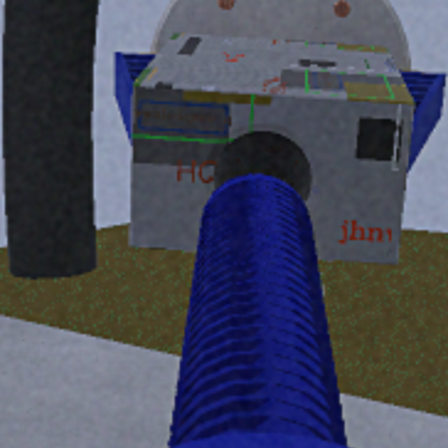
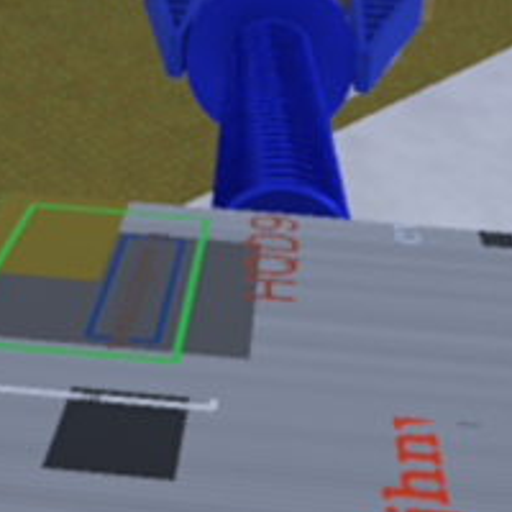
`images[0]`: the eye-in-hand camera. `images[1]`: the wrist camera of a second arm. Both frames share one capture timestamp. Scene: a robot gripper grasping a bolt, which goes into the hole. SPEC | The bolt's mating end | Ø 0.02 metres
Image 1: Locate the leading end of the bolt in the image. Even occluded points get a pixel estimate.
(255, 225)

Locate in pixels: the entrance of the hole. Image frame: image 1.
(262, 182)

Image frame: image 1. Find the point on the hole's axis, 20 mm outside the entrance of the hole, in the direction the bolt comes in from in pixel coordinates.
(257, 214)

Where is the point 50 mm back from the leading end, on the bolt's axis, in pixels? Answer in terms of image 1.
(256, 365)

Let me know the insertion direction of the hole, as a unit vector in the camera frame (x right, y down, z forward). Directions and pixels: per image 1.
[0.04, -0.30, 0.95]

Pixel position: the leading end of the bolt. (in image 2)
(282, 253)

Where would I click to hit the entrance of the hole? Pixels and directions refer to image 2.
(274, 369)

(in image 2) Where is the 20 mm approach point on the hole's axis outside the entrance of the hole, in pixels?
(279, 277)

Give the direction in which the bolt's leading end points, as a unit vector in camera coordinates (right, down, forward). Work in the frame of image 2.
[-0.02, 0.28, -0.96]

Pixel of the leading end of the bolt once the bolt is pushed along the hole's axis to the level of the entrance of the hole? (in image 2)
(275, 369)

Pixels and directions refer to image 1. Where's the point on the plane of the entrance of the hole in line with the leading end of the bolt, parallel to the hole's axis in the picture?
(261, 181)

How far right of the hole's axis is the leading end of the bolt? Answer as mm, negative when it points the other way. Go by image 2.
0

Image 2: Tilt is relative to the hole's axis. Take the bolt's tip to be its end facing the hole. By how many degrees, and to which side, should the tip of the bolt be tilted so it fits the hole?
3° to the left

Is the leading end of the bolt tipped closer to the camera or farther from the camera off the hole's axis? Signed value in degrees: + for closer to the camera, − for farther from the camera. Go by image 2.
1

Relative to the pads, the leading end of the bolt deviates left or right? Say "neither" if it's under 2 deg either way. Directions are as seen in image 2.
Right

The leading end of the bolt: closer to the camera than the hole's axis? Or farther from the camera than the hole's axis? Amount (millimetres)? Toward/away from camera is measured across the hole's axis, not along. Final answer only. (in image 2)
0 mm
